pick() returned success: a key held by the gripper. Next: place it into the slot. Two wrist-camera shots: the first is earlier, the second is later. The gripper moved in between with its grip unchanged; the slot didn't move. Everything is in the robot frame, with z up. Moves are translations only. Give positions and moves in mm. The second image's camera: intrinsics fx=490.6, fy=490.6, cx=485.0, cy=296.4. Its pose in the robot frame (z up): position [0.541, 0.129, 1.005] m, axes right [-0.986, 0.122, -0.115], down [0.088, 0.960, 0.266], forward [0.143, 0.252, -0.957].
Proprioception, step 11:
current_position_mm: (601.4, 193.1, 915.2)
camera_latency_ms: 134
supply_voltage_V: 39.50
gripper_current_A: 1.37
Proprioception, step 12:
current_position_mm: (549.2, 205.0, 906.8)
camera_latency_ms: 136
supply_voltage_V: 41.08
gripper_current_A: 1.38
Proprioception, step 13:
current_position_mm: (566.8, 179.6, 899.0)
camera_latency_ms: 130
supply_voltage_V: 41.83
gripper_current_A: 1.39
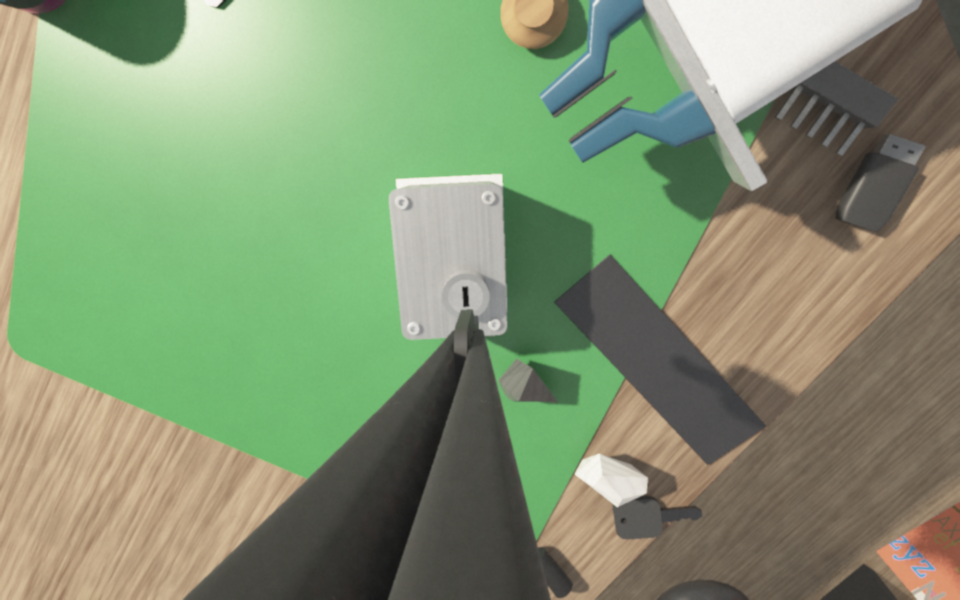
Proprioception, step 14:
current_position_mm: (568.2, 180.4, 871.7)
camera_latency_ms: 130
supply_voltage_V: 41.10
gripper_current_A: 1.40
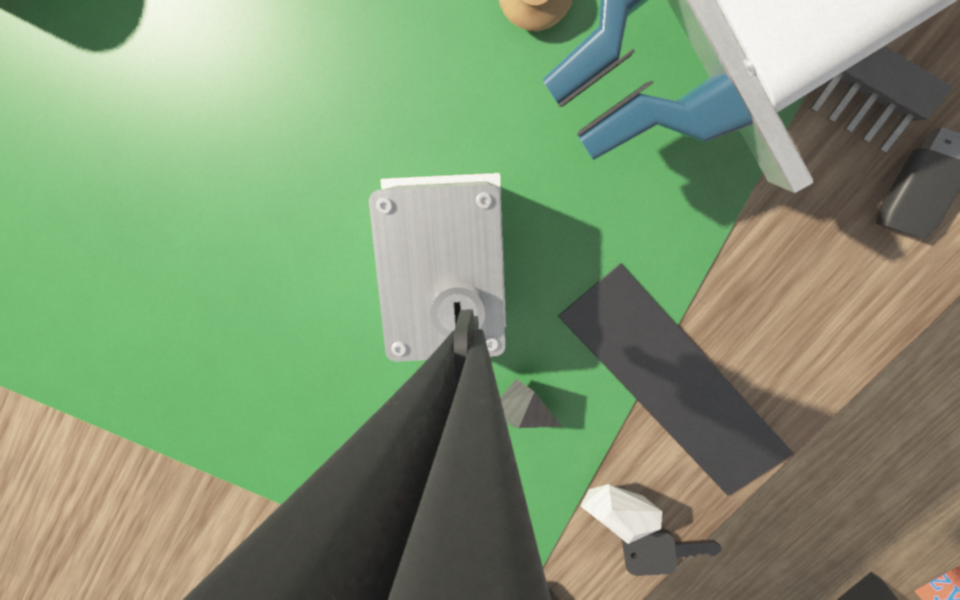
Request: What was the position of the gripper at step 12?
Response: (549.2, 205.0, 906.8)

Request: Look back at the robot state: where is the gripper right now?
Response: (568.2, 180.4, 871.7)

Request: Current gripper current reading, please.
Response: 1.40 A
